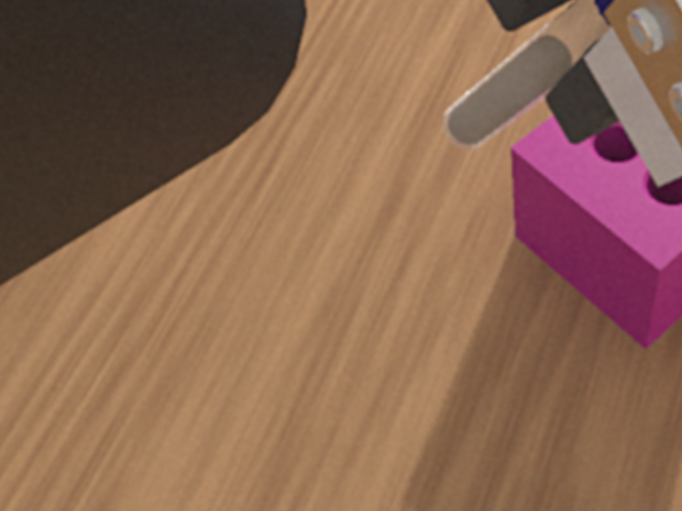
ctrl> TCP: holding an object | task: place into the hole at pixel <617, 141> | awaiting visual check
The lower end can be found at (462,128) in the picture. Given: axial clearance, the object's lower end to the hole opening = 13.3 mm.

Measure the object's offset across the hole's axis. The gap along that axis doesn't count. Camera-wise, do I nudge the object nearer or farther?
farther

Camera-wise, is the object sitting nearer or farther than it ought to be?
nearer

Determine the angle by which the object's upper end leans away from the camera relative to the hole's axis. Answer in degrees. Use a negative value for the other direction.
-14
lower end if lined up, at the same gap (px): (621,96)
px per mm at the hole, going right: 5.1
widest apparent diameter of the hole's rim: 47 px
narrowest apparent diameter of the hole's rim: 37 px
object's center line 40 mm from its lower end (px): (585,30)
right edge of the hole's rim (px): (640,141)
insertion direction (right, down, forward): [-0.01, 0.53, 0.85]
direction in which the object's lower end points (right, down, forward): [-0.53, 0.27, 0.80]
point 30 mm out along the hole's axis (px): (627,32)

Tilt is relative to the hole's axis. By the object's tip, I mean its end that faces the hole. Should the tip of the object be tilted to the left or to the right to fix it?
The tip should be tilted to the right.

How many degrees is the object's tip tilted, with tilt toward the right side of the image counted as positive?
-32°
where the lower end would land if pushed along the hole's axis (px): (467,173)

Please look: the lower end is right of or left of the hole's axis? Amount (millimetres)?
left, 29 mm

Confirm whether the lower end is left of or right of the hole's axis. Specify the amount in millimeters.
left, 29 mm
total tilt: 34 degrees
